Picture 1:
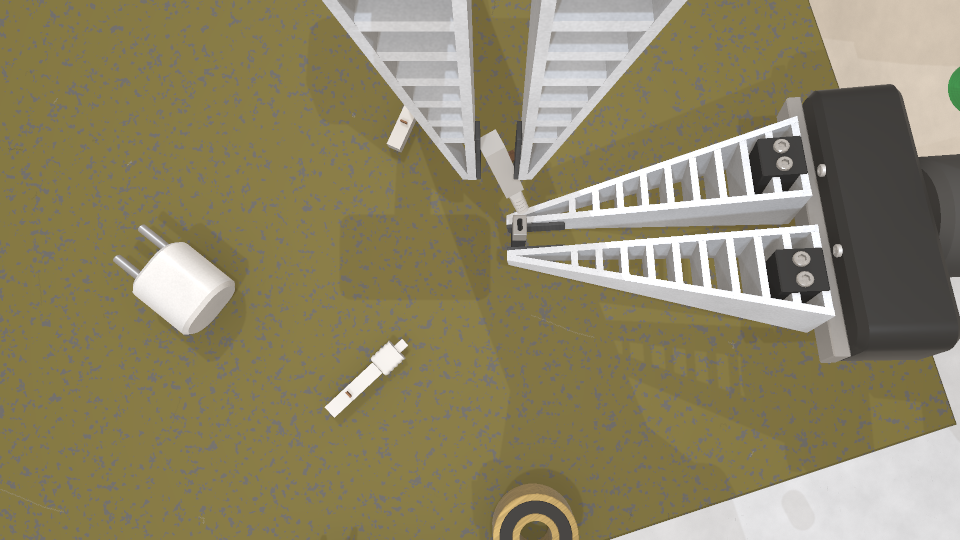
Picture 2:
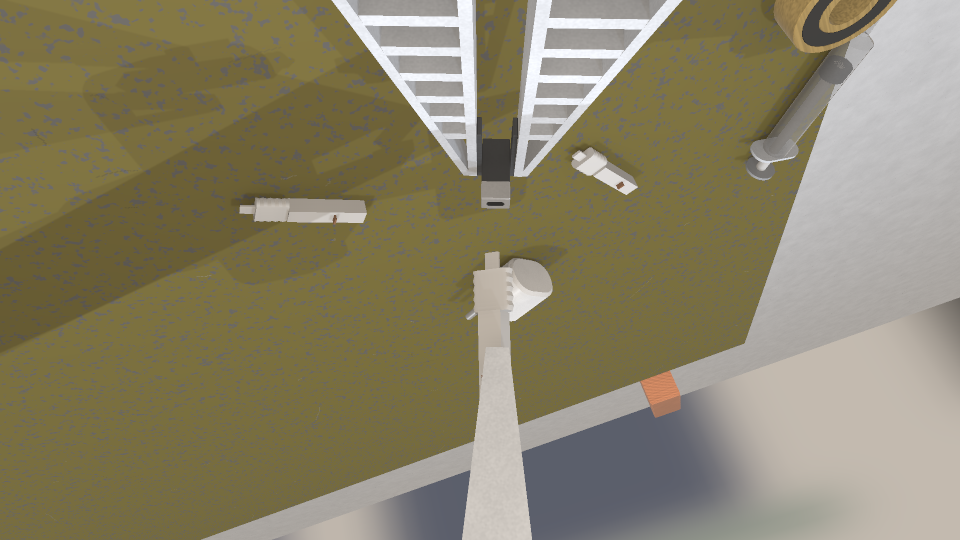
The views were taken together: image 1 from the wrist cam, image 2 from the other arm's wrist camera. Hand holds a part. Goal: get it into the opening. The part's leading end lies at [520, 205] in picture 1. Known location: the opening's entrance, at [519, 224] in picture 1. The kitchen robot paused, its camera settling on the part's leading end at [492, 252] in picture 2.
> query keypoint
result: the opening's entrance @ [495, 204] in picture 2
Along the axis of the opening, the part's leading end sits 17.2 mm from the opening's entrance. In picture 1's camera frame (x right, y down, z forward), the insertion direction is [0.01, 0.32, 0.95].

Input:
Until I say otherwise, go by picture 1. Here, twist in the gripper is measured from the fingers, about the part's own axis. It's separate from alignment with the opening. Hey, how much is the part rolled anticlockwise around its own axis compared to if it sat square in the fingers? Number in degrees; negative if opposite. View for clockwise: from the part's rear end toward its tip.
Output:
25
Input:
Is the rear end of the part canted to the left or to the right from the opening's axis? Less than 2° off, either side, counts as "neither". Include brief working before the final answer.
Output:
Tip at [520, 205]
50 mm back along its center line: [490, 144]
If it were straight, that would be at [528, 136]
The difference has a component of 36.6 px to the left
At about 3.24 px/mm, that's 36.6 / 3.24 = 11.3 mm
Its rear end leans asin(11.3 / 50) = 13° that way, so its tip points to the right
=> left
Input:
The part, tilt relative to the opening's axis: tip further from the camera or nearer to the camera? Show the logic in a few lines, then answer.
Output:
Tip at [520, 205]
50 mm back along its center line: [490, 144]
If it were straight, that would be at [528, 136]
The difference has a component of 10.1 px nearer to the camera
At about 2.85 px/mm, that's 10.1 / 2.85 = 3.5 mm
Its rear end leans asin(3.5 / 50) = 4° that way, so its tip points further from the camera
=> further
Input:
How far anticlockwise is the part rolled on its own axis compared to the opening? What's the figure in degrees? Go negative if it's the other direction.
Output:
25
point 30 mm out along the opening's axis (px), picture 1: [524, 192]
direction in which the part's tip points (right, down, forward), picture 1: [0.25, 0.27, 0.93]
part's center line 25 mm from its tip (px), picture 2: [494, 334]
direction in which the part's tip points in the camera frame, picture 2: [-0.02, -0.97, 0.24]
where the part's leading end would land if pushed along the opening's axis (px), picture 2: [492, 205]
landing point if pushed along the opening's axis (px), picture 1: [518, 222]
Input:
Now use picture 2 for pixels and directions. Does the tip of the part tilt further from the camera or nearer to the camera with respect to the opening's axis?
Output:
nearer
